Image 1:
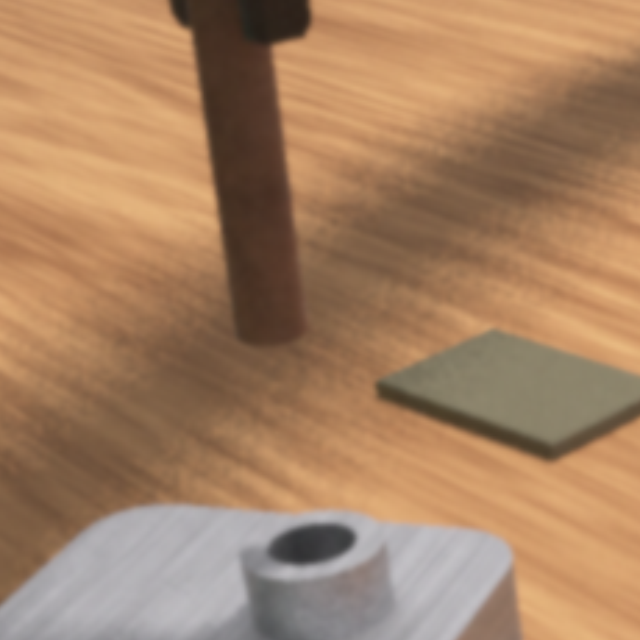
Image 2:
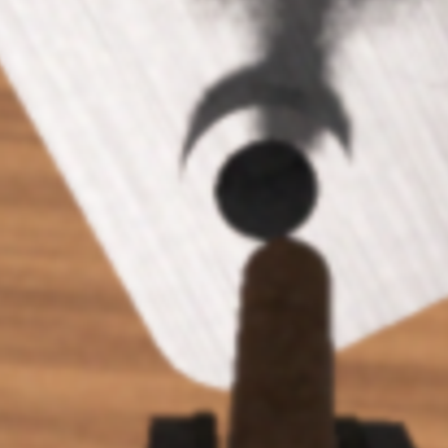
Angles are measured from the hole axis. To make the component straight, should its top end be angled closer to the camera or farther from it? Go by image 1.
It should be angled farther from the camera.

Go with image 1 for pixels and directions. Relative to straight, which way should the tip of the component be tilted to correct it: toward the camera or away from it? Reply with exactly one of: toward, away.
toward

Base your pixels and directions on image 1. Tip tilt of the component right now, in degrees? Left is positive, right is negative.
+2°

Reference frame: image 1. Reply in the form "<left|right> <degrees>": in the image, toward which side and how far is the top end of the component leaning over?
right 2
